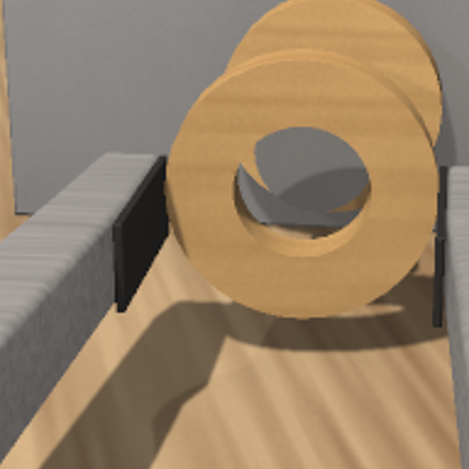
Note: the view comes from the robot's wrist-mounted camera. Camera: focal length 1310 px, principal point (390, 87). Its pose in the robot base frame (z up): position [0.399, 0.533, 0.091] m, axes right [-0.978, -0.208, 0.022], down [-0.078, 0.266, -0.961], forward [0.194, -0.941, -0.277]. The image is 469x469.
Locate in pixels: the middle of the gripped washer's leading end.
(304, 177)

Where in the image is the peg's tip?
(314, 154)

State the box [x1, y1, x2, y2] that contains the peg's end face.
[255, 96, 374, 211]

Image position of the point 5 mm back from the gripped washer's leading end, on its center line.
(302, 188)

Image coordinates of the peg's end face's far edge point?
(296, 207)

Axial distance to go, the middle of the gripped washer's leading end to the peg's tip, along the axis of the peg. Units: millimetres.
13 mm

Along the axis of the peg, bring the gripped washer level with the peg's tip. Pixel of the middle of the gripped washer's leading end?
(314, 148)

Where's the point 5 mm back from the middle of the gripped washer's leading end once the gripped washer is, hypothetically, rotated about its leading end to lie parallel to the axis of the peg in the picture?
(300, 189)

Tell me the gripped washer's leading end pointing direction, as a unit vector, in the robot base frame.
[0.22, -0.98, -0.01]

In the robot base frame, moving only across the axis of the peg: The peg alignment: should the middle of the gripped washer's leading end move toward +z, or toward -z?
-z

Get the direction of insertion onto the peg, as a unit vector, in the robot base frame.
[0.16, -0.99, 0.00]

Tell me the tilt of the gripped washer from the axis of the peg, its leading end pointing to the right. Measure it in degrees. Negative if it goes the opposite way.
-3.3

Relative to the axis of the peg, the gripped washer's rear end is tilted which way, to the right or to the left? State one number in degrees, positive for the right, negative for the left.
+3.3

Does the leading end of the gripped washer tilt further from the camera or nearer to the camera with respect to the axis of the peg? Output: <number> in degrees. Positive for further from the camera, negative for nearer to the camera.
+1.8

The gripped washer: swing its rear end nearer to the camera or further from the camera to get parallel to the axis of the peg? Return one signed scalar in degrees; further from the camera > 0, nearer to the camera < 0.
+1.8

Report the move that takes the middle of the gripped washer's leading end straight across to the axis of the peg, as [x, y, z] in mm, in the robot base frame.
[0.0, 0.0, -0.9]
